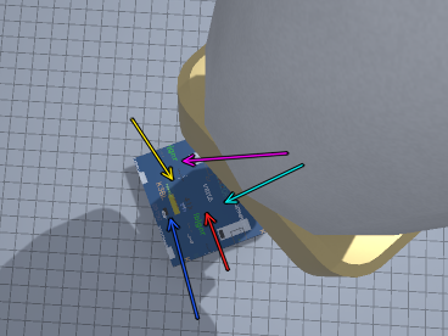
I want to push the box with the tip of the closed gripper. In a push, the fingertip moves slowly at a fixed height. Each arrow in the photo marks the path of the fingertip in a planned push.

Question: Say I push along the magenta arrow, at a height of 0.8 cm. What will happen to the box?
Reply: It slides, and turns counterclockwise by about 40° (seen from above).

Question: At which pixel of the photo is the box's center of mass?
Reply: (200, 196)
